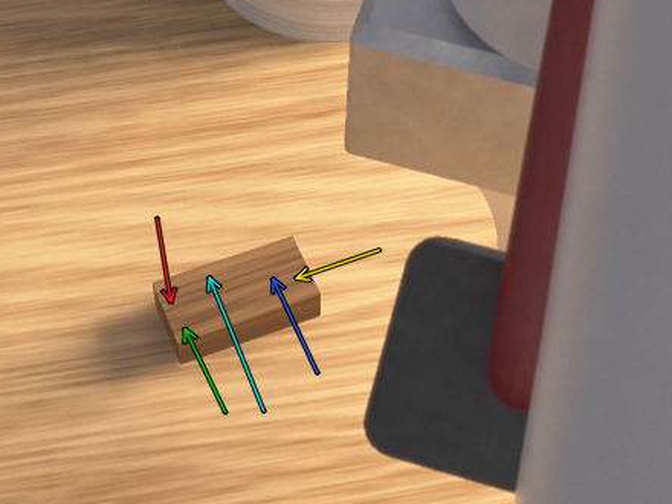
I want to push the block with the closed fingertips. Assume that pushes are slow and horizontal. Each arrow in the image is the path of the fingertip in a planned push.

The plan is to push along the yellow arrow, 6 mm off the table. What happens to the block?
It slides along with almost no turn.
